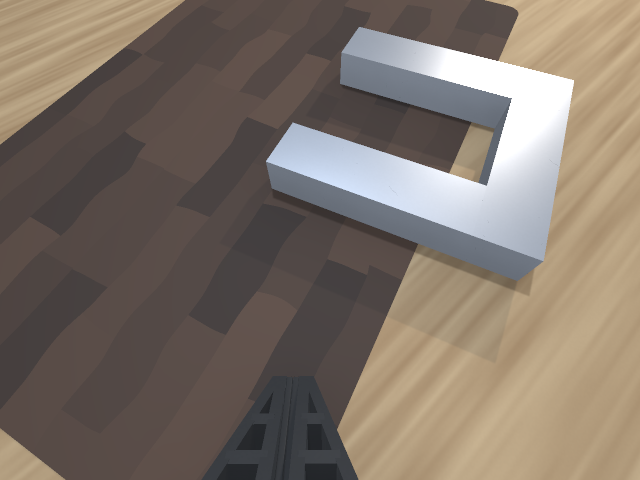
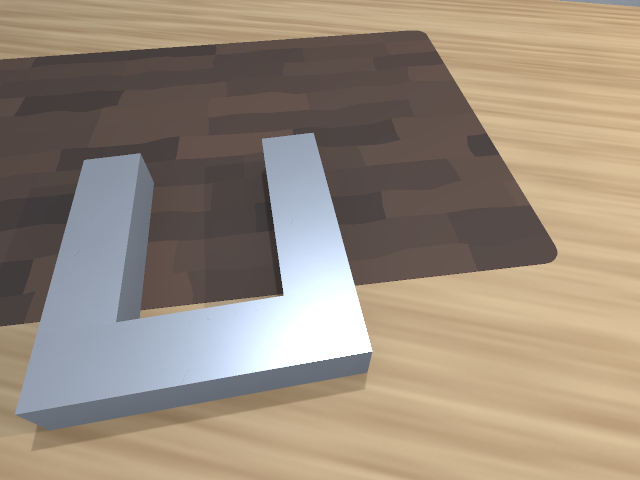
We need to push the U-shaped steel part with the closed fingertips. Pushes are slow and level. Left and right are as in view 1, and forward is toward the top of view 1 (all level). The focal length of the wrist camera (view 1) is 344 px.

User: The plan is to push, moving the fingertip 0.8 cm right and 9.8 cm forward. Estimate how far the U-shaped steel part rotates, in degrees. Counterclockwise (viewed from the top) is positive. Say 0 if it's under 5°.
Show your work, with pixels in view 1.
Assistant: The push goes from (293, 383) to (319, 153).
In view 1, it goes mostly up.
The center of mass is at (443, 139). Projected to the push's height, it's at (440, 145).
The push's line passes left of the center of mass.
Pushing up, left of the center of mass, turns it clockwise.
Answer: -17
